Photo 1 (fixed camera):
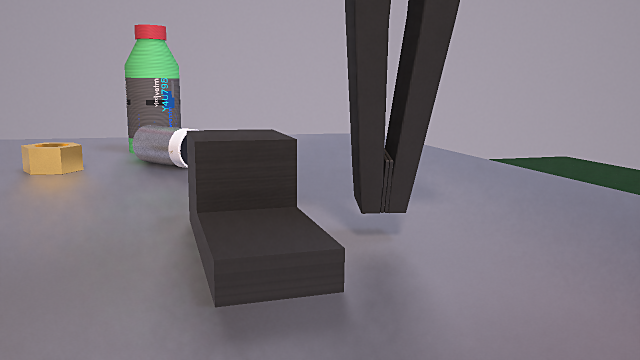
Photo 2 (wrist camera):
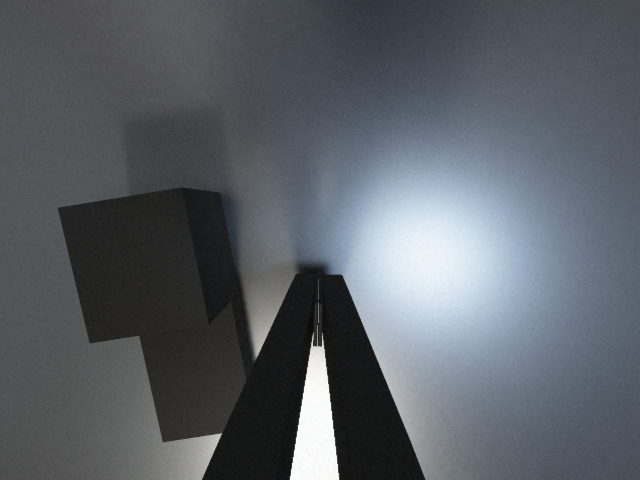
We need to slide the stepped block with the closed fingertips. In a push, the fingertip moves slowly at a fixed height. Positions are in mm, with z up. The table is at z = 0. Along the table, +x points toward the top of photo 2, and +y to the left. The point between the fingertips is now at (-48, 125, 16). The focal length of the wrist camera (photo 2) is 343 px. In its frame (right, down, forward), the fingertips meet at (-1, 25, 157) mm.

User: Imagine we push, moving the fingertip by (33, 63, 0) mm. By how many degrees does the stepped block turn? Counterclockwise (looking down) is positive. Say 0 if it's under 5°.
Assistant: 24
